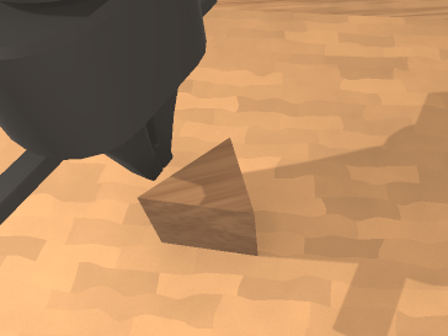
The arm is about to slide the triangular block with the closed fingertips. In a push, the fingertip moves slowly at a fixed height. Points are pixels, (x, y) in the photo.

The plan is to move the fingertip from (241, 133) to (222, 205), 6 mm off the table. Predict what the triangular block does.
It slides, and turns clockwise by about 40° (seen from above).
